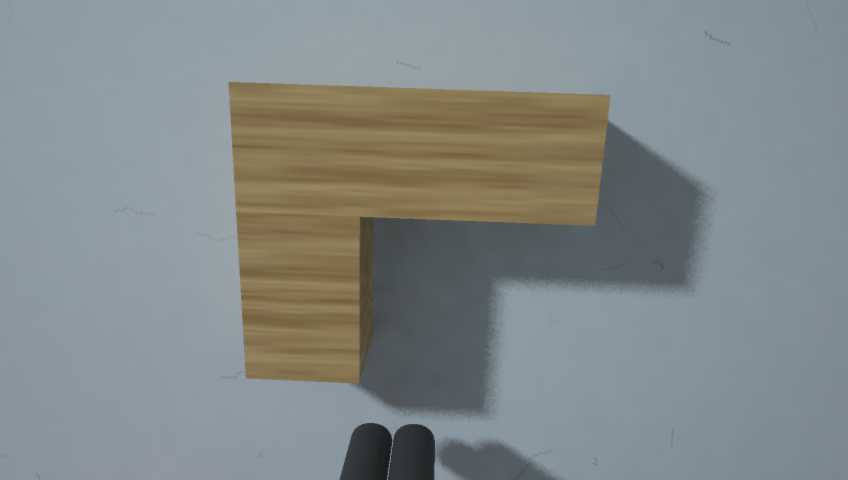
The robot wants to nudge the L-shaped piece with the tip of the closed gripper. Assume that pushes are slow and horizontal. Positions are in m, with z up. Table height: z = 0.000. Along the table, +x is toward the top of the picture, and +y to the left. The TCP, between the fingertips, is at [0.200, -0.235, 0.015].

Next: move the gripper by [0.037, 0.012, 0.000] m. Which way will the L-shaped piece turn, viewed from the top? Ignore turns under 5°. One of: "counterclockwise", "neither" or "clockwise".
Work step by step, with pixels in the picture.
The push goes from [392, 439] to [337, 300].
In the picture, it goes mostly up.
The center of mass is at [380, 198].
The push's line passes left of the center of mass.
Pushing up, left of the center of mass, turns it clockwise.
Answer: clockwise
